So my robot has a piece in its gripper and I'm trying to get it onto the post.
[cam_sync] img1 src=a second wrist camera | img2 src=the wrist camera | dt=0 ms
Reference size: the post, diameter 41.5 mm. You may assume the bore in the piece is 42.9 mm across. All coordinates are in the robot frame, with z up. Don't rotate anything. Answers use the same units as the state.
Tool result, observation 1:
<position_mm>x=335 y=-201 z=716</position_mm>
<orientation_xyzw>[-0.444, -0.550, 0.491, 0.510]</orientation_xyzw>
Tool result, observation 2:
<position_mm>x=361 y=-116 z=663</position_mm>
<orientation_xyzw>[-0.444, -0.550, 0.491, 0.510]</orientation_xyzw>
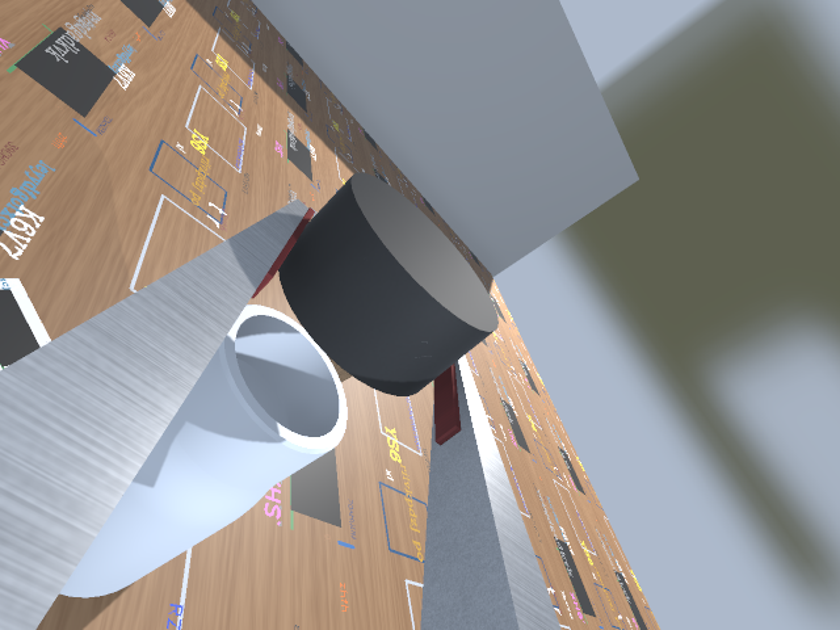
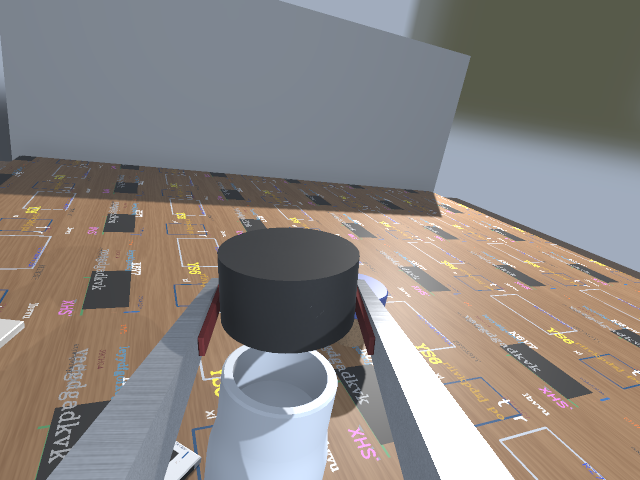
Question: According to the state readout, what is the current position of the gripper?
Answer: x=361 y=-116 z=663

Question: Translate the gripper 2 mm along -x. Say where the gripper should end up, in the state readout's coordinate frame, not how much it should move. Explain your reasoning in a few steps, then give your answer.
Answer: Now at x=361 y=-116 z=663
Move by x=-2 y=0 z=0
x: 361 - 2 = 359
y: -116 + 0 = -116
z: 663 + 0 = 663
So: x=359 y=-116 z=663

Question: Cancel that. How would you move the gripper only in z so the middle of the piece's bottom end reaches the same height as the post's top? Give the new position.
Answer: x=361 y=-116 z=642
